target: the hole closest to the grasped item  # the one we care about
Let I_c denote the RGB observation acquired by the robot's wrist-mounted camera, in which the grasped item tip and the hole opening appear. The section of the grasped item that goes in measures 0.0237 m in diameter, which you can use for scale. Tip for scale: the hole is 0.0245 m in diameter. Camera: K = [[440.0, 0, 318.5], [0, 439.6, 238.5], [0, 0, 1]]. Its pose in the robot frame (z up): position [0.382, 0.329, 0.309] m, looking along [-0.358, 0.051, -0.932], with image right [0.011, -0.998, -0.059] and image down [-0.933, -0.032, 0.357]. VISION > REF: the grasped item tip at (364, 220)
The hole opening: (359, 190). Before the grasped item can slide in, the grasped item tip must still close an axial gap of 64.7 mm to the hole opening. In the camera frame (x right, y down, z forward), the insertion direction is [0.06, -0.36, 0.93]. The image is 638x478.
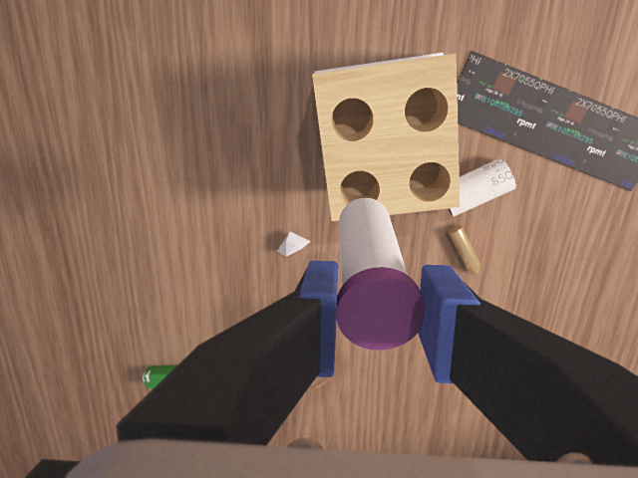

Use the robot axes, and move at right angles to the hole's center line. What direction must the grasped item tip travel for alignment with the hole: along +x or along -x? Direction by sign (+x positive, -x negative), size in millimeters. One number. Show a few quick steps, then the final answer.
Move right ≈ -0.2 mm, along [0.01, -1.00, 0.00]
Move down in the image ≈ 2.2 mm, along [-1.00, -0.01, 0.00]
x: -0.2 × 0.01 + 2.2 × -1.0 = -2.2 mm
So: -2.2

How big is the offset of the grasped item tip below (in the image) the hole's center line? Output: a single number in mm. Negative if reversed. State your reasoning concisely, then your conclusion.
Tip at (364, 220), hole at (359, 190)
Gap along the axis ≈ 64.7 mm
Pushed straight in, it lands at (360, 186)
Its miss has a component of 3.5 px up in the image
Scale that way ≈ 1.59 px/mm
Offset = 3.5 / 1.59 = 2.2 mm
So: -2.2

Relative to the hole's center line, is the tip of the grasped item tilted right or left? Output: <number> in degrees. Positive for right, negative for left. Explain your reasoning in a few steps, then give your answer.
Tip at (364, 220)
50 mm back along its center line: (373, 274)
If it were straight, that would be at (368, 263)
The difference has a component of 5.1 px right
At about 2.72 px/mm, that's 5.1 / 2.72 = 1.9 mm
Its tail end leans asin(1.9 / 50) = 2° that way, so its tip points left
So: -2

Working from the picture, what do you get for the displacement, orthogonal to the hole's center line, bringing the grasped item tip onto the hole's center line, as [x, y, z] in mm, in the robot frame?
[-2.2, 0.1, 0.0]

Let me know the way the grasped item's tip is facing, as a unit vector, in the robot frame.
[0.09, 0.04, -1.00]

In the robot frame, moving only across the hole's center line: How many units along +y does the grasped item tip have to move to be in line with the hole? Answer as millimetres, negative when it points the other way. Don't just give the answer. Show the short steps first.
Move right ≈ -0.2 mm, along [0.01, -1.00, 0.00]
Move down in the image ≈ 2.2 mm, along [-1.00, -0.01, 0.00]
y: -0.2 × -1.0 + 2.2 × -0.01 = 0.2 mm
So: 0.2

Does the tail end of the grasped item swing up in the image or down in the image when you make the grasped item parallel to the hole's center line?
Up

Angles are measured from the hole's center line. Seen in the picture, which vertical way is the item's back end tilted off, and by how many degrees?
Down, 5°

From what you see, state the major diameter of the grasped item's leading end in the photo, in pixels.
45 px

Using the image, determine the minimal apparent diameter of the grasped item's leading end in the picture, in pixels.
41 px

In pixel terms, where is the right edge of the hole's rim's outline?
(379, 190)

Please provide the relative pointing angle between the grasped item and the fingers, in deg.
12°

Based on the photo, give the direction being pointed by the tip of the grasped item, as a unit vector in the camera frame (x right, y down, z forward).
[0.02, -0.44, 0.90]

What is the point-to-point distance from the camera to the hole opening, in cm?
27.2 cm

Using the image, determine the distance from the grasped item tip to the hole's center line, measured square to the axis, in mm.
2.2 mm
